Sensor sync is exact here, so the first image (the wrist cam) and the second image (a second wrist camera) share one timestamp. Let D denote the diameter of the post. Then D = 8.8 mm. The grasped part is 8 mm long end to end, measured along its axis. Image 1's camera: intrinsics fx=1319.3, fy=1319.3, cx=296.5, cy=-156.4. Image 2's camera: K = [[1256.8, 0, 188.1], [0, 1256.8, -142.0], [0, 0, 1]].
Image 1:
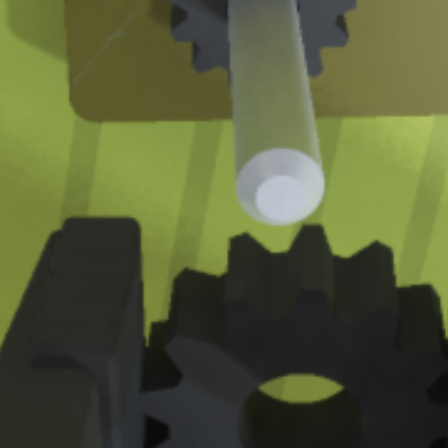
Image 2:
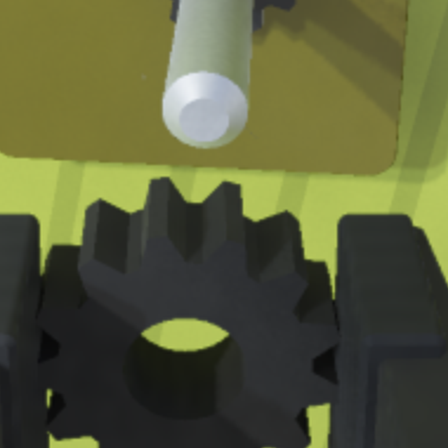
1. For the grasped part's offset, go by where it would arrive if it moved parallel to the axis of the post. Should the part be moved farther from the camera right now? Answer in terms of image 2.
No

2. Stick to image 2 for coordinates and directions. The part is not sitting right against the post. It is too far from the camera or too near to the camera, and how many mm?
Too far from the camera, by 2.2 mm.

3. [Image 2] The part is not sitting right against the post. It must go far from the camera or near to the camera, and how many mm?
Near to the camera, by 2.2 mm.

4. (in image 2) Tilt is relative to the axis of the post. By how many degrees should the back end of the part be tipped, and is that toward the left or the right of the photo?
4°, toward the left.
